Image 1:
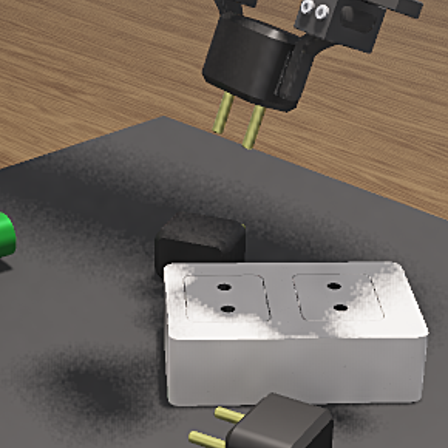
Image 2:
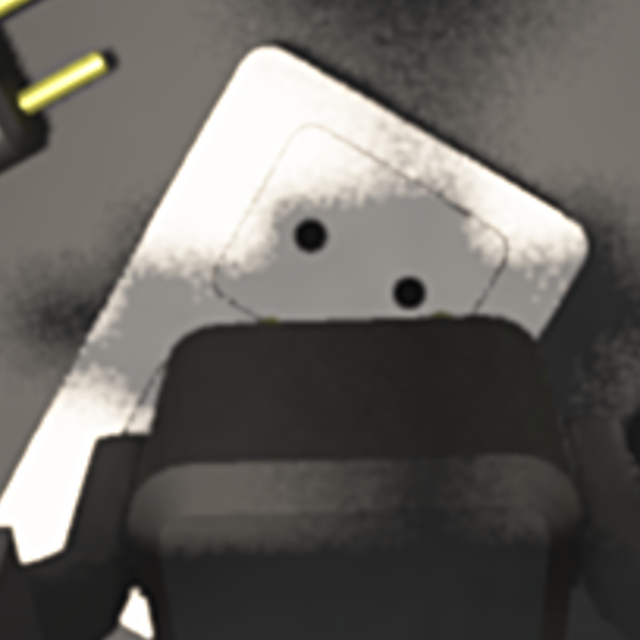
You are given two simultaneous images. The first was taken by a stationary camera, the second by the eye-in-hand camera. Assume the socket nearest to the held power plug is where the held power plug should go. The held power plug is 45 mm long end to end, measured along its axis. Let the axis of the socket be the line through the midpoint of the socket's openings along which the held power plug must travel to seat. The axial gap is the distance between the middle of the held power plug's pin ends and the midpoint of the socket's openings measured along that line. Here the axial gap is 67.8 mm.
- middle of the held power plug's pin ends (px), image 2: [355, 328]

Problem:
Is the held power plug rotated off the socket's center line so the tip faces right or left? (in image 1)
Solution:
left

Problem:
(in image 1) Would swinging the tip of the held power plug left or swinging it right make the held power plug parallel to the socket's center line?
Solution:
right

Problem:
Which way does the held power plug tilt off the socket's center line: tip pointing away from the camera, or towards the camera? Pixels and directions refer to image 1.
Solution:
towards

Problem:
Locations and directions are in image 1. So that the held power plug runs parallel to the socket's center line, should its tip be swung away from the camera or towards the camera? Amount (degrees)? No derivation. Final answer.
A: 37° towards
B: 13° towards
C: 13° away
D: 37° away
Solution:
C
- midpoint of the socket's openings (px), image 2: [360, 264]
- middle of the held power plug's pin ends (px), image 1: [231, 140]
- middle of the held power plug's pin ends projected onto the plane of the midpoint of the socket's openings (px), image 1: [226, 297]
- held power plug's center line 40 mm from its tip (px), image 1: [265, 39]
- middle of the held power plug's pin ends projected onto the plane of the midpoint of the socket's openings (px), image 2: [360, 266]
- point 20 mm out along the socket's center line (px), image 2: [359, 277]
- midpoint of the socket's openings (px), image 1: [226, 297]

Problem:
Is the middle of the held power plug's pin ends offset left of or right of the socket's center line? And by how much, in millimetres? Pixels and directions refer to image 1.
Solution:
right, 0.3 mm
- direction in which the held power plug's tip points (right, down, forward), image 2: [0.03, -0.50, 0.87]
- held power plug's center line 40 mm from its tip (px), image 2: [356, 565]

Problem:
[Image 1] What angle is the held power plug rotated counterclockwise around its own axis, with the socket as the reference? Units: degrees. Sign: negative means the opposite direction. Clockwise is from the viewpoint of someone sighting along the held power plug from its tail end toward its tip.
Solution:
32
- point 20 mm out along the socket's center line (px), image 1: [227, 253]

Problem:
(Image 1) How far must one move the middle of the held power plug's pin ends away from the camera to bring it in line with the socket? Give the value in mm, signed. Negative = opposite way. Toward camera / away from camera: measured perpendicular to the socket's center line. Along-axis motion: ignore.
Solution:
-0.3
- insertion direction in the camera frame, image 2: [0.05, -0.15, 0.99]
